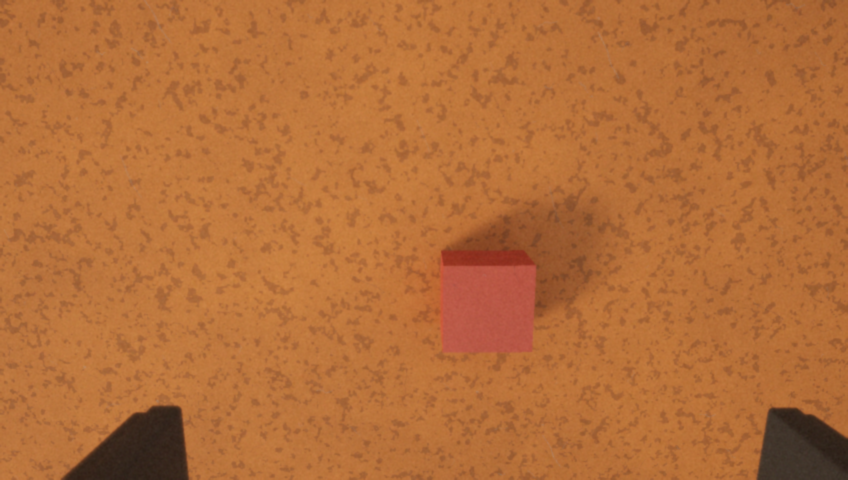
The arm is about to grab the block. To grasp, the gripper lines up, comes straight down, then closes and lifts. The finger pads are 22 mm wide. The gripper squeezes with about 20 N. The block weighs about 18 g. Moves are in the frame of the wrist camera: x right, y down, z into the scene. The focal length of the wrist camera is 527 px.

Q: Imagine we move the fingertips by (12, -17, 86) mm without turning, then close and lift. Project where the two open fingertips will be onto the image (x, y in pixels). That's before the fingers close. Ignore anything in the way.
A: (336, 309) and (632, 310)

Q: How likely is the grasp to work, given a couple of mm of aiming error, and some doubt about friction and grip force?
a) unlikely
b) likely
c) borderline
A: c

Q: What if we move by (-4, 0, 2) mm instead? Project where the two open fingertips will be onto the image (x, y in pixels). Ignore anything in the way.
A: (173, 462) and (726, 464)

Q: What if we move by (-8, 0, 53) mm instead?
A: (246, 384) and (609, 386)

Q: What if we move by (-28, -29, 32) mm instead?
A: (129, 289) and (552, 291)
